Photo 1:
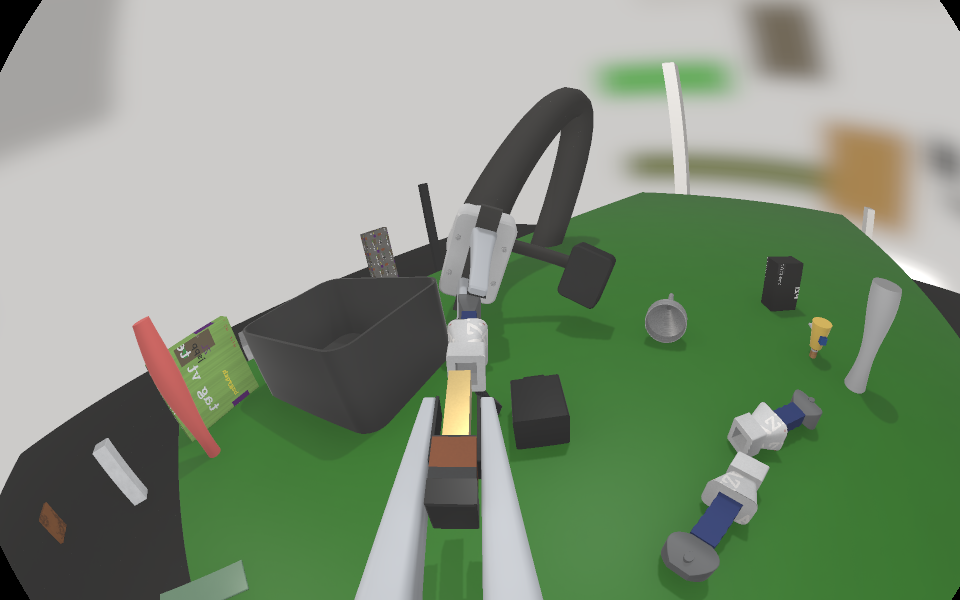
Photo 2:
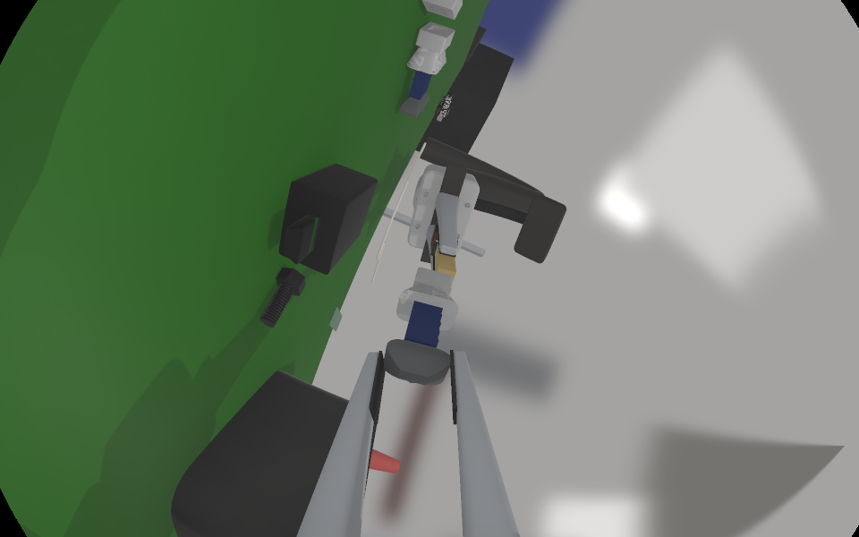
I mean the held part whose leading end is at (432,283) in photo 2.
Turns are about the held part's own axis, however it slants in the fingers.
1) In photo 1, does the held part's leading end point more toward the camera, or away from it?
toward
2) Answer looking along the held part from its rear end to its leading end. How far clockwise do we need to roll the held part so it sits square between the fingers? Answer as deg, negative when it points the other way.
-16
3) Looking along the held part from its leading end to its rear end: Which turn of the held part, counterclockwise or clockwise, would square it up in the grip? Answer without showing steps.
clockwise
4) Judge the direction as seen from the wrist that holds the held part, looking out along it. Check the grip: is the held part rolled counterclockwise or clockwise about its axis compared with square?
clockwise
